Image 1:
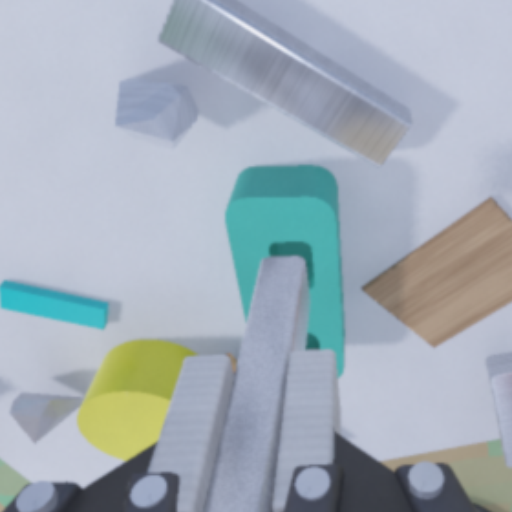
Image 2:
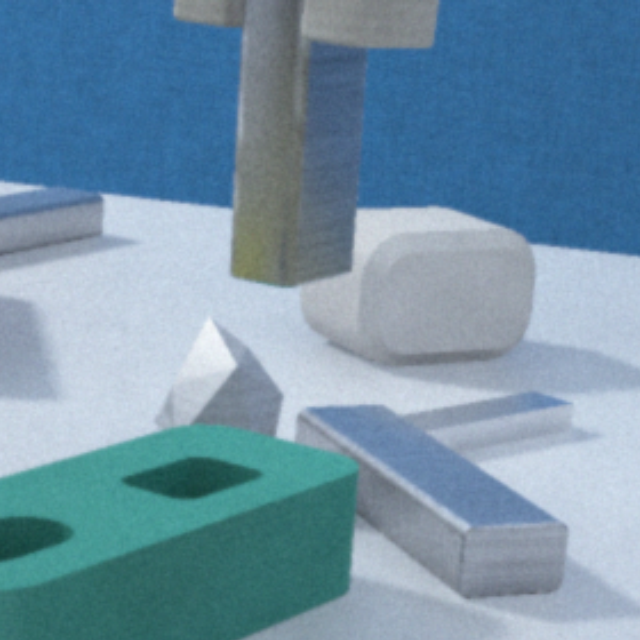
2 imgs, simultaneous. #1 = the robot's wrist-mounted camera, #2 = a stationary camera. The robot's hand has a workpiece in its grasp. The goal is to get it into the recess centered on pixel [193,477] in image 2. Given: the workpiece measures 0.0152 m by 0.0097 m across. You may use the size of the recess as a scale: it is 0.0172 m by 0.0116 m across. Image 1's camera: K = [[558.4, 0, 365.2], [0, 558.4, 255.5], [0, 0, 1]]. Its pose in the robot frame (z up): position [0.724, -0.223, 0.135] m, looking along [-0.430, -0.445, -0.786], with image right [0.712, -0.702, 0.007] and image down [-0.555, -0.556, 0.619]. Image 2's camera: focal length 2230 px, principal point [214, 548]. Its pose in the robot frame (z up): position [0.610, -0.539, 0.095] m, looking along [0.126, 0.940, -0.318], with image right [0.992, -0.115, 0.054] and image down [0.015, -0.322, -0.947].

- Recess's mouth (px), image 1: [292, 266]
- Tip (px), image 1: [286, 282]
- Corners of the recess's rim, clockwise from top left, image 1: [267, 242], [311, 241], [315, 289], [274, 290]
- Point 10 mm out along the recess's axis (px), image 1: [288, 291]
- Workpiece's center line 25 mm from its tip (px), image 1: [272, 368]
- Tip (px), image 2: [291, 275]
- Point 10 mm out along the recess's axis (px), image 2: [197, 398]
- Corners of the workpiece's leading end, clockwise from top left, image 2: [223, 277], [293, 261], [357, 273], [289, 290]
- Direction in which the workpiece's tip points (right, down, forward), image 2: [-0.05, 0.95, 0.31]
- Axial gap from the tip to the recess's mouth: 23.6 mm
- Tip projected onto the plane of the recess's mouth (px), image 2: [279, 458]
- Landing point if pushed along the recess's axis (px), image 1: [296, 222]

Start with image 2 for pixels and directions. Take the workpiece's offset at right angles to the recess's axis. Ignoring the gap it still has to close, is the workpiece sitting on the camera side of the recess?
No

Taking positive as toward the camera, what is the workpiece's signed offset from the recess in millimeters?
-10.6 mm

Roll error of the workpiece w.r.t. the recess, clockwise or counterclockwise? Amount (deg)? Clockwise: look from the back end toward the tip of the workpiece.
1° counterclockwise

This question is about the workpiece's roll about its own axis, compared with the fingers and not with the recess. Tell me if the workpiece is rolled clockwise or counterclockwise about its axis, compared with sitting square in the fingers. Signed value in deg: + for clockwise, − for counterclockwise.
0

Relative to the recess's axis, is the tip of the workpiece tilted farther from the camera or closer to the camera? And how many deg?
0°

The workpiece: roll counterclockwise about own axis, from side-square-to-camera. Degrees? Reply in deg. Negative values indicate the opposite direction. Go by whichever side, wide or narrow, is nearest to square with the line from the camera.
-33
